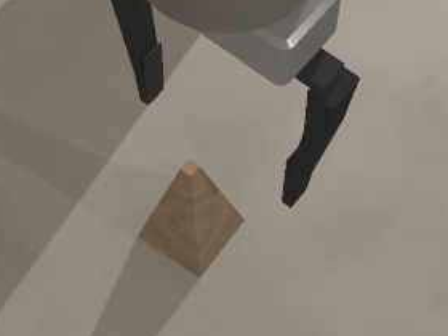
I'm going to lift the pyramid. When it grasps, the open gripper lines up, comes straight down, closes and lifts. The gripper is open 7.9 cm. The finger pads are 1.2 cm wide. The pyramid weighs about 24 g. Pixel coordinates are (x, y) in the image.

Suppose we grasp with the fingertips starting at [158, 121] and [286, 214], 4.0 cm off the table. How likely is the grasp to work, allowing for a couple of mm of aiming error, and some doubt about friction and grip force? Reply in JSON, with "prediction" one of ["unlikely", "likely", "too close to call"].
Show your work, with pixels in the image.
Way in: clear.
Between the pads: nothing. They close 0.4 cm to the side of it.
Answer: {"prediction": "unlikely"}
